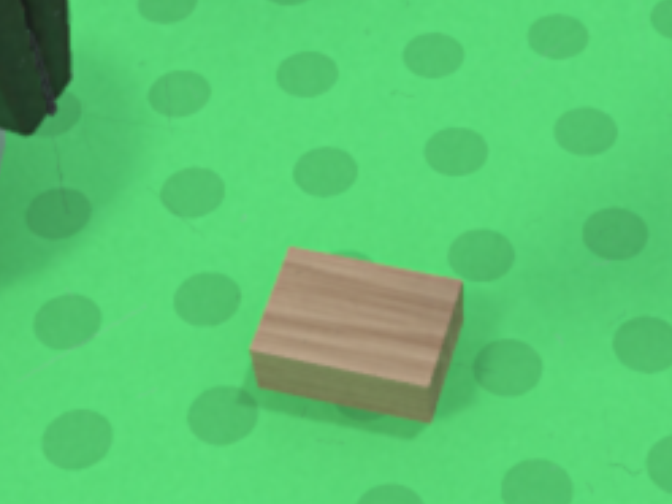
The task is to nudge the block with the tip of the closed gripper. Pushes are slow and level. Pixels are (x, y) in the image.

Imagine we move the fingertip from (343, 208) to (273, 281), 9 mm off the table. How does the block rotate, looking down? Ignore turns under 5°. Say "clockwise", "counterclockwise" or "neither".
counterclockwise
